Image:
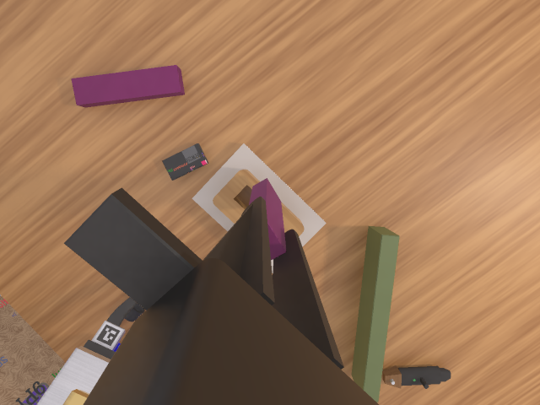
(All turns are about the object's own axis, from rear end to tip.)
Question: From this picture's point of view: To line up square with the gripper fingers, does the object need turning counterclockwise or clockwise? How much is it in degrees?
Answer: counterclockwise, 13 degrees
